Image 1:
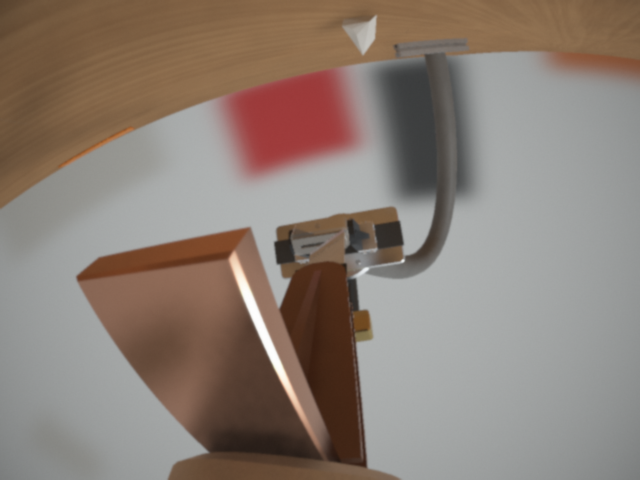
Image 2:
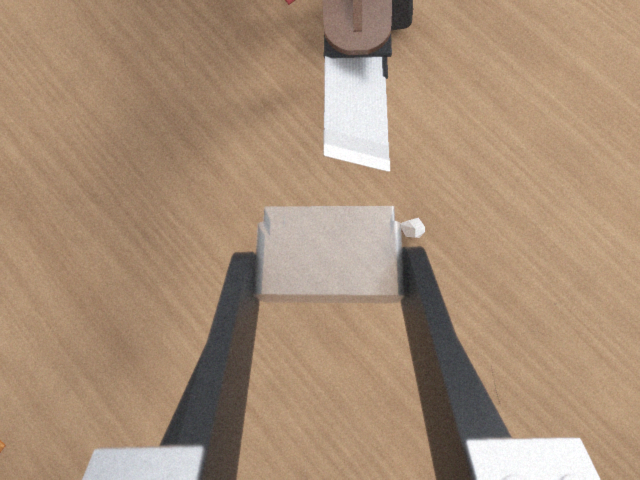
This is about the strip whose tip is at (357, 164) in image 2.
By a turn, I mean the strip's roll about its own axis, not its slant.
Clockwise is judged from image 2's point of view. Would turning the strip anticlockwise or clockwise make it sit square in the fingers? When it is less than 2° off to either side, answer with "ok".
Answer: Anticlockwise

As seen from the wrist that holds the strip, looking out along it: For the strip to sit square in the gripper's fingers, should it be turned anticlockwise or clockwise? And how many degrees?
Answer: Clockwise, 28°

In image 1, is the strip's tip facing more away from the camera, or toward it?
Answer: Away

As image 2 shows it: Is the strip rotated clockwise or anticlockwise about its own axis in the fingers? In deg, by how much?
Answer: Clockwise, 28°

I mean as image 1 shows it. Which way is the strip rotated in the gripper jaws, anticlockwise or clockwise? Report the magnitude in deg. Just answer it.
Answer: Anticlockwise, 28°
